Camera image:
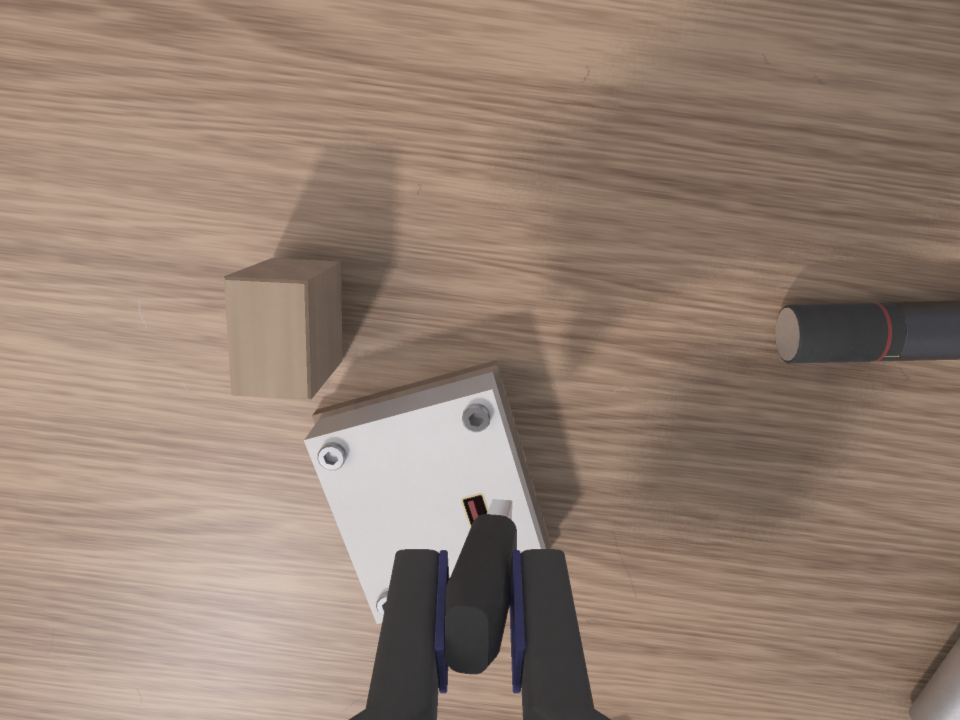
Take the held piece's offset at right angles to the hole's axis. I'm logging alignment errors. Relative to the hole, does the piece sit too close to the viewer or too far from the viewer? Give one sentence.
It sits too close to the viewer.
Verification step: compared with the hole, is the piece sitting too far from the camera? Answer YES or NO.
NO
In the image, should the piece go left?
Yes
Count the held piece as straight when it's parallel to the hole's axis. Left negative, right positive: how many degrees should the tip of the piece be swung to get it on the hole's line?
-8.1°
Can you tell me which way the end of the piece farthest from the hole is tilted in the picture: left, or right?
Left
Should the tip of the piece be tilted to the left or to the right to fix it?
The tip should be tilted to the left.
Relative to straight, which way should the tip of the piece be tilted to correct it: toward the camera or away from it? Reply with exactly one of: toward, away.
toward
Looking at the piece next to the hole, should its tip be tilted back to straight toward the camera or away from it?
Its tip should be tilted back toward the camera.
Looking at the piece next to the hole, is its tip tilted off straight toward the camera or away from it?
Its tip is tilted off away from the camera.
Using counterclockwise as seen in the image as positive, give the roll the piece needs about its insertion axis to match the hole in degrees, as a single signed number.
16.4
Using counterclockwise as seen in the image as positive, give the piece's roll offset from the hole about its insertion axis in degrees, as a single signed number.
-16.4
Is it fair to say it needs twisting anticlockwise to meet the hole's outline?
Yes
